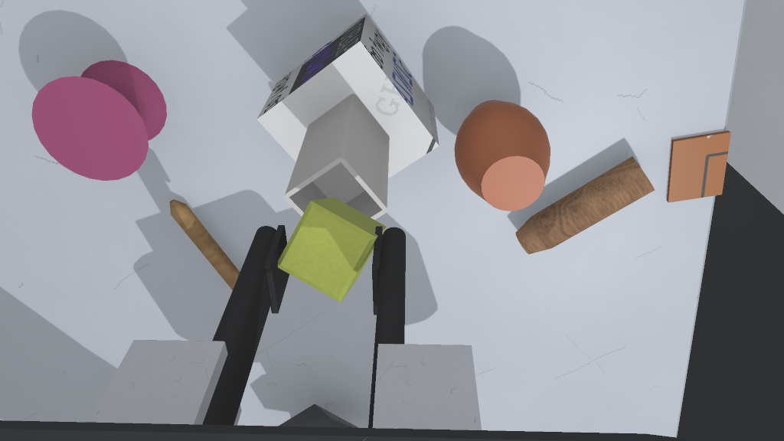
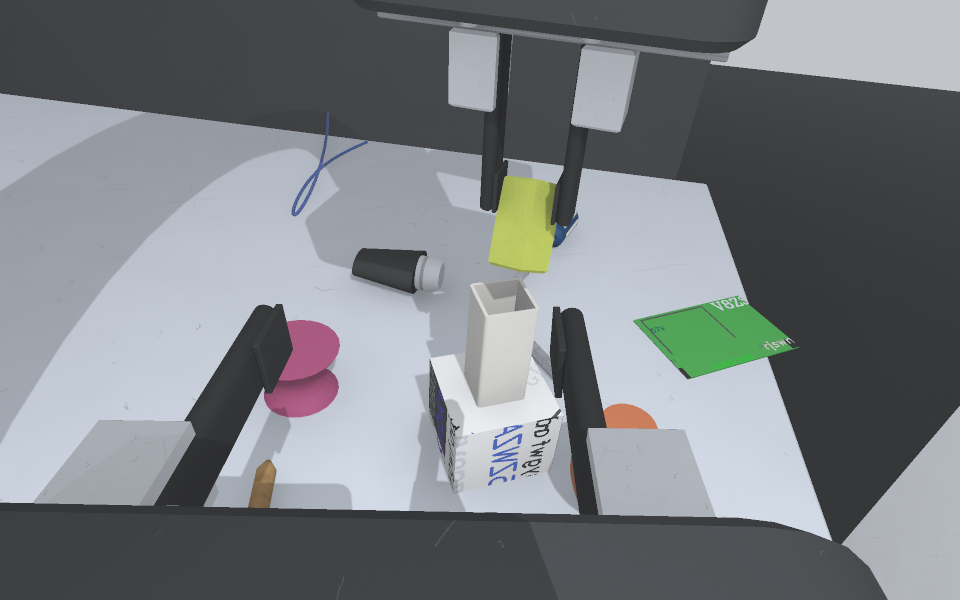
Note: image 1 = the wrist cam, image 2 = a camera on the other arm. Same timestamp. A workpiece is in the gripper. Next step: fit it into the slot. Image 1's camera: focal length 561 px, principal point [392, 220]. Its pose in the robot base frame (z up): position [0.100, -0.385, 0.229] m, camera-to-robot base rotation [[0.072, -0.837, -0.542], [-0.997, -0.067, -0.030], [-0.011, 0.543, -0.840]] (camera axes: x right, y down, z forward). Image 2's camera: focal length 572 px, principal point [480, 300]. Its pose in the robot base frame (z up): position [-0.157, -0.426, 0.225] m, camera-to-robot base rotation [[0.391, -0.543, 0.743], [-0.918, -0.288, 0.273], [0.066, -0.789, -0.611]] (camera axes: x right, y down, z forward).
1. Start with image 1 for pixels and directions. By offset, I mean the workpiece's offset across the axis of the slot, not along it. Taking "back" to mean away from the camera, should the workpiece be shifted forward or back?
forward

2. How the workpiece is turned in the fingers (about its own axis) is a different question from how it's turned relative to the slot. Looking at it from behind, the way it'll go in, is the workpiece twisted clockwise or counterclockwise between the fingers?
clockwise

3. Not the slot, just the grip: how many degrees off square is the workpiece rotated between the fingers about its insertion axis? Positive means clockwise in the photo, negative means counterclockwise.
29°

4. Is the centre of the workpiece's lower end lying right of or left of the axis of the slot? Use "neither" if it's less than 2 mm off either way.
Right

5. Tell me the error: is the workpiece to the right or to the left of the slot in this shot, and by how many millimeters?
To the right, 4.4 millimeters

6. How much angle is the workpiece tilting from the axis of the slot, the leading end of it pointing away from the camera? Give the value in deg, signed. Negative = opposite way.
28

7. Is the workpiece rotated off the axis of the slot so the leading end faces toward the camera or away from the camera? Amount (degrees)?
28 degrees away

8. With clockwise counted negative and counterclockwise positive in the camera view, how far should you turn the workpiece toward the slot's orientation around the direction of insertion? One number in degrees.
-26°
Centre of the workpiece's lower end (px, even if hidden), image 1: [346, 237]
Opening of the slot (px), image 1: [336, 203]
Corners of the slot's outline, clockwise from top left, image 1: [289, 197], [340, 162], [382, 210], [331, 241]
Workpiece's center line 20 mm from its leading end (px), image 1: [334, 245]
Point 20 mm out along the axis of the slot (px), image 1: [328, 243]
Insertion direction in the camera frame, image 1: [0.01, -0.54, 0.84]
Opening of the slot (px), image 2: [504, 296]
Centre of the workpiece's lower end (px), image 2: [517, 269]
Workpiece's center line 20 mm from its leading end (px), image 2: [527, 215]
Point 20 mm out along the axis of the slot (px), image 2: [508, 254]
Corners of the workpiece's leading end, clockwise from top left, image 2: [491, 264], [515, 266], [543, 273], [519, 271]
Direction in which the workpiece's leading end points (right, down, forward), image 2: [-0.17, 0.97, 0.15]
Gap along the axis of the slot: 15.3 mm
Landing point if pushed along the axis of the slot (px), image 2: [513, 301]
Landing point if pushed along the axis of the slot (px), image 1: [350, 207]
